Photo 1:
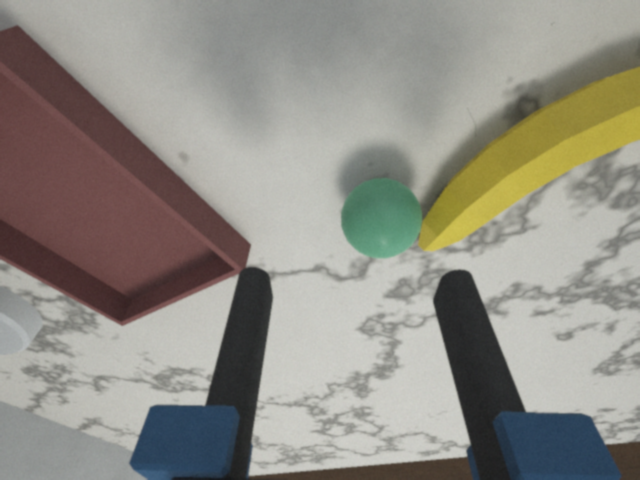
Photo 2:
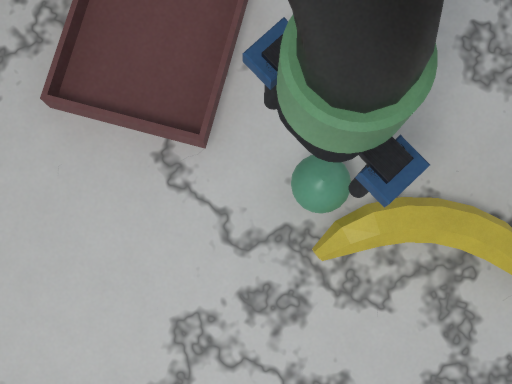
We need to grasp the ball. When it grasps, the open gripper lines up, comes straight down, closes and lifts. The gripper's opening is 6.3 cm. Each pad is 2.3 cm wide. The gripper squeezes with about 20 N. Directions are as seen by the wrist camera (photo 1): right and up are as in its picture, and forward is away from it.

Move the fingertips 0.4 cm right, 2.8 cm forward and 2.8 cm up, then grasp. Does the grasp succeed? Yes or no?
No

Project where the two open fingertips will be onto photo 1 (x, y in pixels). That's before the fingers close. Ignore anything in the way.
(289, 219) and (424, 220)

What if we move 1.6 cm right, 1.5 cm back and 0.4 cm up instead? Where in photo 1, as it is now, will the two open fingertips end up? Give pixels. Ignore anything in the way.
(311, 281) and (498, 283)

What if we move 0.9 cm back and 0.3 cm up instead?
(268, 282) and (444, 285)

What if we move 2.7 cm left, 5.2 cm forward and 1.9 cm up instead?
(235, 238) and (352, 239)

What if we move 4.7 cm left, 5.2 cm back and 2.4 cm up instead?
(38, 215) and (307, 217)
